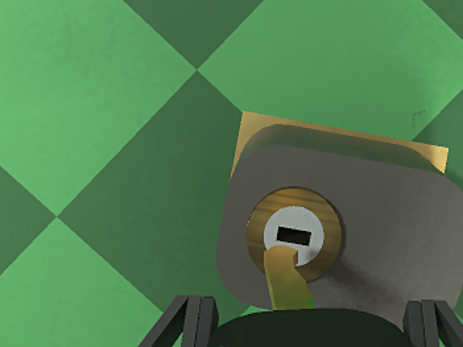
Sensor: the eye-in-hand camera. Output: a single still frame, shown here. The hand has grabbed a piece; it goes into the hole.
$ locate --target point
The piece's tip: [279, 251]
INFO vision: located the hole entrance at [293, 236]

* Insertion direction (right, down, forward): [-0.03, 0.00, 1.00]
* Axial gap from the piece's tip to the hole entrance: 11.1 mm
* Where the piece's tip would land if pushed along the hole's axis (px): [280, 233]
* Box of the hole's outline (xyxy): [275, 226, 311, 246]
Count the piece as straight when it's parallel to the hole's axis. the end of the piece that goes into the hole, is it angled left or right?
left
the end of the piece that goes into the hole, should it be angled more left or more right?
right
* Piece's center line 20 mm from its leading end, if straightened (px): [277, 294]
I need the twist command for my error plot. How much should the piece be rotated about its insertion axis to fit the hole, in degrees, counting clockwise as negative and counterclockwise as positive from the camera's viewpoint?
-10°
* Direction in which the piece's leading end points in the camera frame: [-0.15, -0.02, 0.99]
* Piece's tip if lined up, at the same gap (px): [294, 254]
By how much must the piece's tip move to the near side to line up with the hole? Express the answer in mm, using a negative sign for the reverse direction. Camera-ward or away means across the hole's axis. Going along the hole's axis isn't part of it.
-0.6
